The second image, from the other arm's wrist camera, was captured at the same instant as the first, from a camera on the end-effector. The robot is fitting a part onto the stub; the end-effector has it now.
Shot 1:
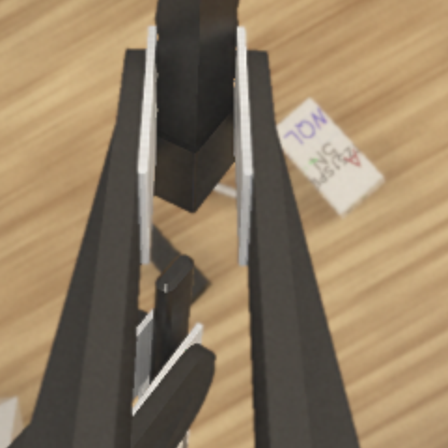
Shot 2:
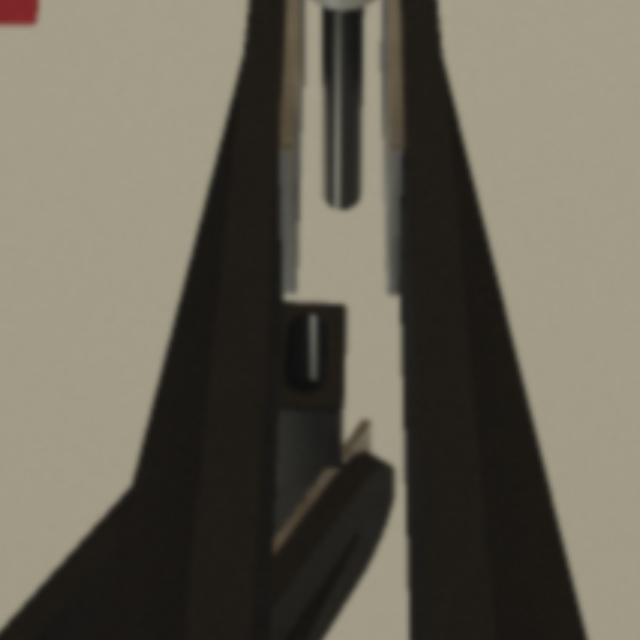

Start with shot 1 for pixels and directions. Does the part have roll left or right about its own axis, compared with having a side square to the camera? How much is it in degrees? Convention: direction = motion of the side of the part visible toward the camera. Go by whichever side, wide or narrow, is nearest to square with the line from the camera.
left, 30 degrees

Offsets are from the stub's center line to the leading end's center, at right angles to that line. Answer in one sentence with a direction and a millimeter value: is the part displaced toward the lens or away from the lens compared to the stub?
It is displaced 4.3 mm toward the lens.

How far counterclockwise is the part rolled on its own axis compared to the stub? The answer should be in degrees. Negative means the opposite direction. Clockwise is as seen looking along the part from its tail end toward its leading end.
2

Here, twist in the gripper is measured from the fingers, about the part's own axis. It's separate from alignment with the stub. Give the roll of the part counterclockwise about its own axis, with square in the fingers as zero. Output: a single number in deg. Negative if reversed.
-30

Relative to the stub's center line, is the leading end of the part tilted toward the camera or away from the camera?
away

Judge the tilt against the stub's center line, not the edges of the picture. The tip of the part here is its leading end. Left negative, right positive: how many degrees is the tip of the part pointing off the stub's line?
2°

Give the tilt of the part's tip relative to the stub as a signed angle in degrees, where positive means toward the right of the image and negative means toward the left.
+2°
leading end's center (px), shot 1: (193, 175)
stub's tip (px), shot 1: (175, 268)
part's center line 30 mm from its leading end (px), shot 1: (198, 19)
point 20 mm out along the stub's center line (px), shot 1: (181, 179)
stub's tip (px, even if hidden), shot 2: (342, 177)
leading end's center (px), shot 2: (306, 352)
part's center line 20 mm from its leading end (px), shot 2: (306, 468)
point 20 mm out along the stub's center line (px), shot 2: (341, 301)
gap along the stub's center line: 25.0 mm
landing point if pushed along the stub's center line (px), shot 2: (303, 200)
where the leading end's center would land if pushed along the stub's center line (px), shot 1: (184, 290)

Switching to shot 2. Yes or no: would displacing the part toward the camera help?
No
